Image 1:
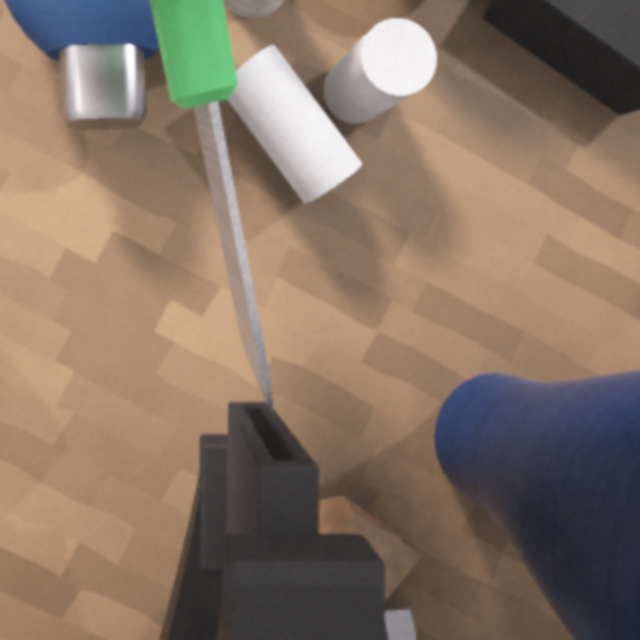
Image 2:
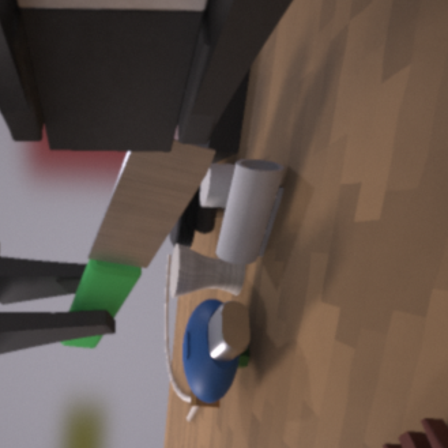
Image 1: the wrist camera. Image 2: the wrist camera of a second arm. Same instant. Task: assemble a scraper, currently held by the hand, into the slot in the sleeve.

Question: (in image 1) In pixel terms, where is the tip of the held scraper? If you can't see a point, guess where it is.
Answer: [258, 380]

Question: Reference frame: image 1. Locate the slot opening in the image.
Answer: [265, 428]

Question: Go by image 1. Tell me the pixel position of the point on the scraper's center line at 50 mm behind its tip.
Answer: [214, 157]

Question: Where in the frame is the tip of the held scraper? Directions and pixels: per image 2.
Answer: [179, 141]

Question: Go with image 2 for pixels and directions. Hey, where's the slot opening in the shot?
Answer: [110, 138]

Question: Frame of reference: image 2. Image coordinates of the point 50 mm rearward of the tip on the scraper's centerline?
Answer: [125, 247]

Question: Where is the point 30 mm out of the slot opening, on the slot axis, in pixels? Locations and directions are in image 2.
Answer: [109, 199]

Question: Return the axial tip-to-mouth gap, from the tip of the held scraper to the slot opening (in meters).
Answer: 0.0036 m

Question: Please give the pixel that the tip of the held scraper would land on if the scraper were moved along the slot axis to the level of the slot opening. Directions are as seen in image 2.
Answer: [182, 132]

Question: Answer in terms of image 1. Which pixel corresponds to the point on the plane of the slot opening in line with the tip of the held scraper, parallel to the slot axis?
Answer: [258, 397]

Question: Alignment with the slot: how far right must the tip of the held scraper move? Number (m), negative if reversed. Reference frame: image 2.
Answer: -0.0201

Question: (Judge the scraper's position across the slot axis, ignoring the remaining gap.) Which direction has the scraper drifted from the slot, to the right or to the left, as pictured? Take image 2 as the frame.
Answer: It has drifted to the right.

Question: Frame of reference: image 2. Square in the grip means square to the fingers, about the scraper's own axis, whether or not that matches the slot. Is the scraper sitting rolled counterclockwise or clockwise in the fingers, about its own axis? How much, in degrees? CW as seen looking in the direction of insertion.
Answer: Counterclockwise, 2°

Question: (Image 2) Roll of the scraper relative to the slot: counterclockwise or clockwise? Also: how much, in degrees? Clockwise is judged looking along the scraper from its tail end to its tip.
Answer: 0°

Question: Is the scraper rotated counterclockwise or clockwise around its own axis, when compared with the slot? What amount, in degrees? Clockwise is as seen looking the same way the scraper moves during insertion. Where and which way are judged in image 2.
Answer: 0°

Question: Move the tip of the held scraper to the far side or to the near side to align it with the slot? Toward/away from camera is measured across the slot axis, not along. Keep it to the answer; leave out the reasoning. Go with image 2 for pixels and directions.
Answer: Near side

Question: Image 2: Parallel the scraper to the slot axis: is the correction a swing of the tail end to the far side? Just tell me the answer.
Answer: Yes

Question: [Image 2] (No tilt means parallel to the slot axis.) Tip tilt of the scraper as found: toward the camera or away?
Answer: As found, the tip is tilted 16° away from the camera.

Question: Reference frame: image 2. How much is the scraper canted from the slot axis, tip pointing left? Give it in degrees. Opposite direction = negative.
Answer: -14

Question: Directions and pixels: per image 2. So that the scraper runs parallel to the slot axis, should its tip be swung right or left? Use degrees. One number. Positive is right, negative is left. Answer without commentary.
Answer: -14

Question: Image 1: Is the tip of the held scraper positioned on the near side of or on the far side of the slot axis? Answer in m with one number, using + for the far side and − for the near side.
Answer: 0.0207

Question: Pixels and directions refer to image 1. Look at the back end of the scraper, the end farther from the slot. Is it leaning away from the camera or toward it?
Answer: Toward it

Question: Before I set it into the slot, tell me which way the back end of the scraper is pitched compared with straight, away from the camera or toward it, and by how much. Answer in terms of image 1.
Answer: Toward the camera by 19°

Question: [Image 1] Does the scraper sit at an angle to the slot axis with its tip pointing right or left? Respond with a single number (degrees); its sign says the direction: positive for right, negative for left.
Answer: 10

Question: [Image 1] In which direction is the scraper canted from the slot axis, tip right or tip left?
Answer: Right
